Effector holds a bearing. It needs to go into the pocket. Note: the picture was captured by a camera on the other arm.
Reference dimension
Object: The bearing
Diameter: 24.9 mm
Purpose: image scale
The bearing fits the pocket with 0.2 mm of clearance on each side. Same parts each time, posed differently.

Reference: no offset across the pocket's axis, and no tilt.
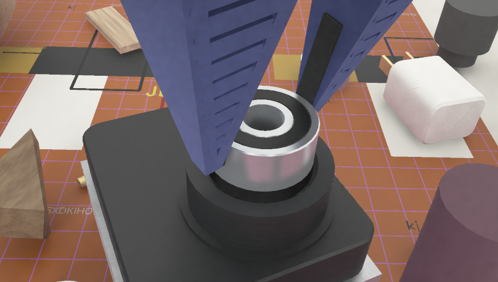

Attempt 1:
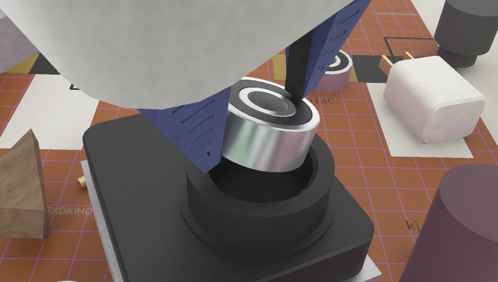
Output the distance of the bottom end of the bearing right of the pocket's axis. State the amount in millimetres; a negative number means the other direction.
-1.7
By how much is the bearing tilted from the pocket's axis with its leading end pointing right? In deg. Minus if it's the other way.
-13
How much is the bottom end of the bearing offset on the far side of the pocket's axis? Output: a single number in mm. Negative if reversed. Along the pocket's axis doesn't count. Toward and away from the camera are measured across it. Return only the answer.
1.4

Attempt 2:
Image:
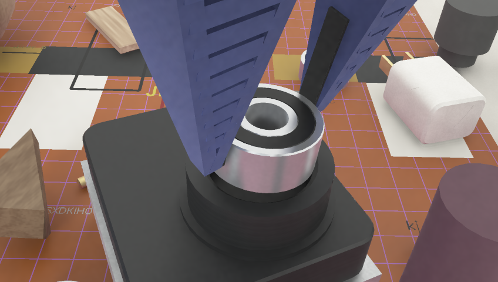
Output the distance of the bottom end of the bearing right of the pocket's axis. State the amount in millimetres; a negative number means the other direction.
0.0
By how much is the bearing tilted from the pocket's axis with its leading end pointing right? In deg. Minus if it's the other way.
-4
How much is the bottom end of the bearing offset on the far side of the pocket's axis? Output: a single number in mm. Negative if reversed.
-3.0

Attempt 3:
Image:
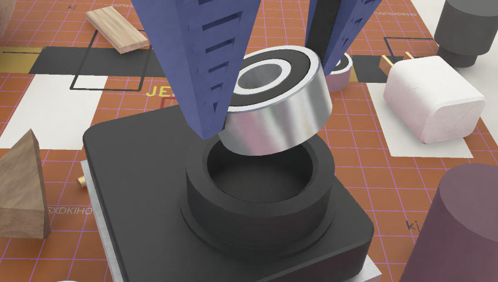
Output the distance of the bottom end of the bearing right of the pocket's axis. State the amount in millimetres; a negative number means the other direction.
2.4
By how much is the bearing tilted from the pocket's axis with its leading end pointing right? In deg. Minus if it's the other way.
21
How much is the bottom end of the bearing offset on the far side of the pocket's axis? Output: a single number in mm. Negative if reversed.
-2.3

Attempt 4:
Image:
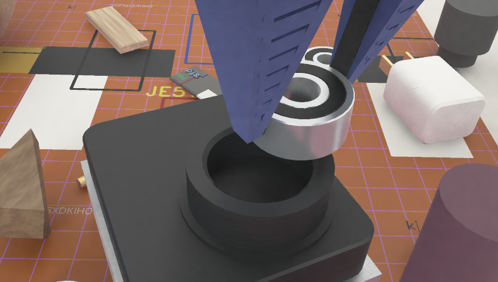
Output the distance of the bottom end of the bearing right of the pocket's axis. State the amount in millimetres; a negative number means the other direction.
7.8
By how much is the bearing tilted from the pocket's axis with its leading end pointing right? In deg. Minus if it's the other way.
2
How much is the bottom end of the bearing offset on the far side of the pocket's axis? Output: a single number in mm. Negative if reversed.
9.1

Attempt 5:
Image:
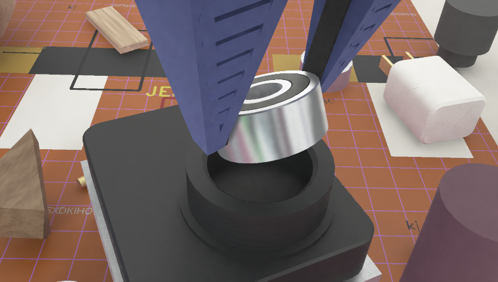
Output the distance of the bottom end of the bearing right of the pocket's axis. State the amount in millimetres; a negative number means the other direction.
2.2
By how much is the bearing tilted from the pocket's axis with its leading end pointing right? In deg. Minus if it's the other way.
18
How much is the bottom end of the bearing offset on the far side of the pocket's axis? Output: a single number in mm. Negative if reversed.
-2.4

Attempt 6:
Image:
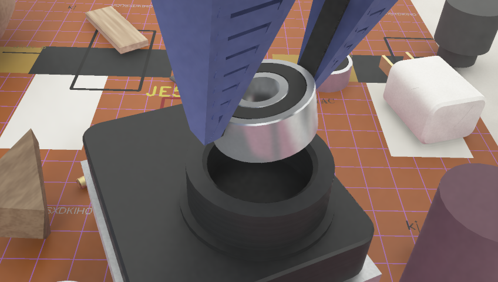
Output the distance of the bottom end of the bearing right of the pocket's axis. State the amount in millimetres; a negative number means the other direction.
0.4
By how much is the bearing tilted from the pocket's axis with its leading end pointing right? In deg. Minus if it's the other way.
10
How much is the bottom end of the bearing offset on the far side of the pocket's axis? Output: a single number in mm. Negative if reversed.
4.0

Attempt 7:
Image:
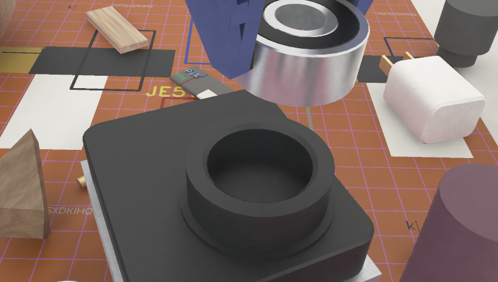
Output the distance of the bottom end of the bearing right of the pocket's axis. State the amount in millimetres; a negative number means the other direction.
4.8
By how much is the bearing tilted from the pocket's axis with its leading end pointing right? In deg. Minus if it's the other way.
-3
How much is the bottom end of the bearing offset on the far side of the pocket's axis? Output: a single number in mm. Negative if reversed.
-3.4
